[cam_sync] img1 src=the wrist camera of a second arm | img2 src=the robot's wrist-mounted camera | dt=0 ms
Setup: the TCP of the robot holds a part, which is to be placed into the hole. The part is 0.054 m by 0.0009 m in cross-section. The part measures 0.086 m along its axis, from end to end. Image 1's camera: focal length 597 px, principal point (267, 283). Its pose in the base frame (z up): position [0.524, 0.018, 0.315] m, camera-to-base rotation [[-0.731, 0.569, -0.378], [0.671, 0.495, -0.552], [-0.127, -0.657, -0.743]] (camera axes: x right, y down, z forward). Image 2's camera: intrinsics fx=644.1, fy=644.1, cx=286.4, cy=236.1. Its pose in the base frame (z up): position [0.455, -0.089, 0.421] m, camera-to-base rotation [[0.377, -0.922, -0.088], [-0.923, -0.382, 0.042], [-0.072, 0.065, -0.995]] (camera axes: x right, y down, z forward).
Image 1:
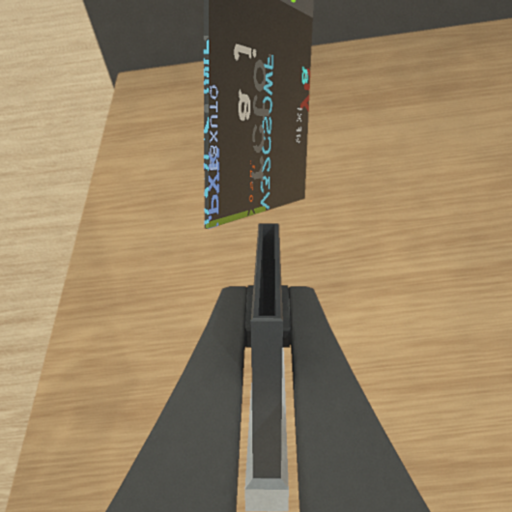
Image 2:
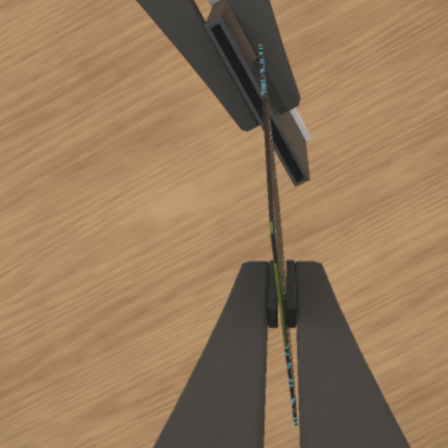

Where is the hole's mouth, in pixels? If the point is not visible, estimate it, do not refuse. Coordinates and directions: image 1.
(268, 260)
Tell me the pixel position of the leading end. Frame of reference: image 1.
(263, 211)
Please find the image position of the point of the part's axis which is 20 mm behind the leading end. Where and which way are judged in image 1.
(266, 118)
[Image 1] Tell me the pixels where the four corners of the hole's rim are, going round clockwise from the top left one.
(262, 223), (274, 224), (275, 315), (258, 315)
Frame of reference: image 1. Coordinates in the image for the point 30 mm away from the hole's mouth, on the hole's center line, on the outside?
(268, 122)
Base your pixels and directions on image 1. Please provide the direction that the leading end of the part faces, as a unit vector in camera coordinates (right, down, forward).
[-0.03, 0.97, 0.26]
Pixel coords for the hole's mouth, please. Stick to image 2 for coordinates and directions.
(260, 108)
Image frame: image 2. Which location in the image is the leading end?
(270, 130)
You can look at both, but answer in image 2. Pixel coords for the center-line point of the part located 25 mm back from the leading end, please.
(273, 175)
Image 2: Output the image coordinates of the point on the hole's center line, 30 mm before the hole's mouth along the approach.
(258, 144)
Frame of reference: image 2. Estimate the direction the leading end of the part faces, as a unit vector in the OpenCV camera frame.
[-0.06, -0.61, 0.79]
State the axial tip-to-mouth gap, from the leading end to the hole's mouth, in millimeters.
10.1
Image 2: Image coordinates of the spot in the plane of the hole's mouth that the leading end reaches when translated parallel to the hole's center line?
(270, 119)
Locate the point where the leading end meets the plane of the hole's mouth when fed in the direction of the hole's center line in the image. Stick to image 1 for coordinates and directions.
(263, 253)
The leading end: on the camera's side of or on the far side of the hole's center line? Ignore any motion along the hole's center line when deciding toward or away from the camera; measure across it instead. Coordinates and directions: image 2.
Far side
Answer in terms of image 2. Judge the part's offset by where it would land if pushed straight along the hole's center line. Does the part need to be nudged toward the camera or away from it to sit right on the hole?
Toward it
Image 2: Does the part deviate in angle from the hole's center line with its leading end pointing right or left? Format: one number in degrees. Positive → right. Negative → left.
-3
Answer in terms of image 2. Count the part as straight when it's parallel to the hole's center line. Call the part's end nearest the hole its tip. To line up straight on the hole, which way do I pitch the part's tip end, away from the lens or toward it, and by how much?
Away from the lens, 7°
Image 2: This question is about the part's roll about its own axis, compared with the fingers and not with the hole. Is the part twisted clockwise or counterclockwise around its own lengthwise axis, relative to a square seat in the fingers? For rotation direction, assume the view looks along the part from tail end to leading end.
Counterclockwise
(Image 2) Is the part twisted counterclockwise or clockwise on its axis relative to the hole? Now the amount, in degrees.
22° clockwise
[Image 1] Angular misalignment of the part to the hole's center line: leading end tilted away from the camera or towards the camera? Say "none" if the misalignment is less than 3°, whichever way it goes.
Towards
